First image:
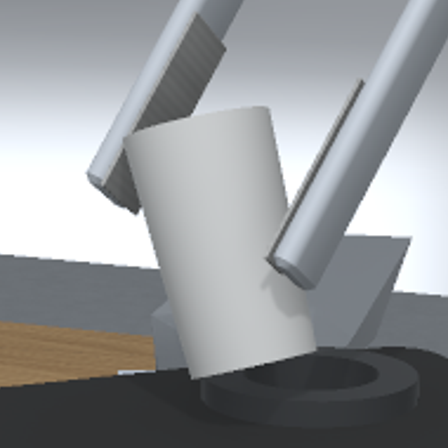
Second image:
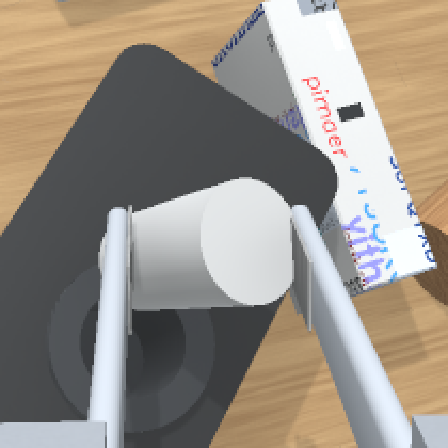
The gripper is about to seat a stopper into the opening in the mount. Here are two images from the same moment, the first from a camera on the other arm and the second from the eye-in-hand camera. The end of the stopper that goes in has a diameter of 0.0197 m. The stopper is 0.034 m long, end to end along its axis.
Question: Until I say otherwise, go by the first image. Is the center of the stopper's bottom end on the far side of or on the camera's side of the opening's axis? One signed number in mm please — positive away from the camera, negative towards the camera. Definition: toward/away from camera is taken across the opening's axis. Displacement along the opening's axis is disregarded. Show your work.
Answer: The first image: leading end at x=254, y=364, opening at x=310, y=372
The second image: leading end at x=140, y=261, opening at x=133, y=341
Let g be the gap along the axis, d the offset away from the first image's camera, and s the offset to the right in the first image
s ≈ -8.2 mm
In the first image it looks 0.9 mm out along the axis: 0.97 g + 0.26 d = 0.9
In the second image it looks -12.9 mm across the axis (down is positive): 0.99 d + 0.13 s = -12.9
Solving: g = 4.1 mm, d = -12.0 mm
Answer: -12.0
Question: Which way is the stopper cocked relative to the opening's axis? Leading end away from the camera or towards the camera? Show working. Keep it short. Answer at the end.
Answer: If it were straight, the stopper would be seen about 75° from end-on
It's seen about 89° from end-on
Its rear end leans 89 - 75 = 14° away from the camera, so its leading end points towards the camera
Answer: Towards
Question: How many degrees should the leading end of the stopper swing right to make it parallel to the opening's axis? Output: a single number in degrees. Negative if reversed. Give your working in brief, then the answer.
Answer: Leading end at x=254, y=364
30 mm back along its center line: x=203, y=155
If it were straight, that would be at x=255, y=152
The difference has a component of 52.8 px left
At about 7.28 px/mm, that's 52.8 / 7.28 = 7.3 mm
Its rear end leans asin(7.3 / 30) = 14° that way, so its leading end points right
Answer: -14
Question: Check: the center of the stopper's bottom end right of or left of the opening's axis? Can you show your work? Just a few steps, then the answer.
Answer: Leading end at x=254, y=364, opening at x=310, y=372
Gap along the axis ≈ 4.1 mm
Pushed straight in, it lands at x=254, y=392
Its miss has a component of 56.1 px left
Scale that way ≈ 6.86 px/mm
Offset = 56.1 / 6.86 = 8.2 mm
Answer: Left
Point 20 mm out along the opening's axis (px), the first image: x=312, y=239
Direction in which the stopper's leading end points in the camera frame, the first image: [0.22, 0.97, 0.14]
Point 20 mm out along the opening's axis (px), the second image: x=159, y=329
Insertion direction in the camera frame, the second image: [-0.24, 0.35, 0.91]
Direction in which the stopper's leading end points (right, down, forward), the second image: [-0.54, 0.25, 0.80]
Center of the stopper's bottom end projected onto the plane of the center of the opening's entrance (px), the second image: x=135, y=265
